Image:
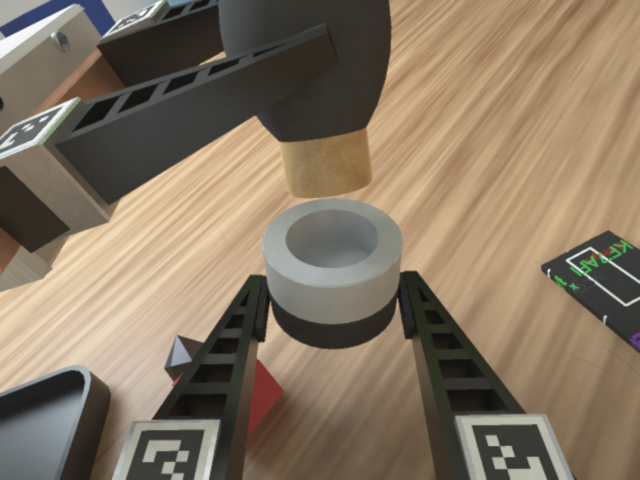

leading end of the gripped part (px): (330, 186)
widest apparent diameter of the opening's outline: 93 px
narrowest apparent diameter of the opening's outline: 58 px
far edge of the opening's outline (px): (331, 209)
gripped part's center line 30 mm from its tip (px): (310, 55)
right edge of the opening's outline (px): (378, 235)
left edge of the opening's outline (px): (285, 237)
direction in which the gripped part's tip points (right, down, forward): [0.16, 0.93, 0.32]
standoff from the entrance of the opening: 12.8 mm
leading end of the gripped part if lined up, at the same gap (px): (330, 194)
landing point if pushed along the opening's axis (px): (331, 228)
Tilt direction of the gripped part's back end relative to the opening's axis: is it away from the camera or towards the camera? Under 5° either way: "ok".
away
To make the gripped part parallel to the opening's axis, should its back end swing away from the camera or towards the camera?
towards
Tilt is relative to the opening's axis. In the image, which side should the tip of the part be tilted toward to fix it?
Left
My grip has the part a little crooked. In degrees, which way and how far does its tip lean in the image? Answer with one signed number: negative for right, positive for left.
-7°
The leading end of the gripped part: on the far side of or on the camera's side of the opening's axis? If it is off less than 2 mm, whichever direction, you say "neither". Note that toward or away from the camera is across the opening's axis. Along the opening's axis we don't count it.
far side
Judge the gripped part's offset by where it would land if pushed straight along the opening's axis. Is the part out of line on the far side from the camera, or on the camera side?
On the far side from the camera, 3.4 mm.
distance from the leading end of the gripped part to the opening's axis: 3.4 mm
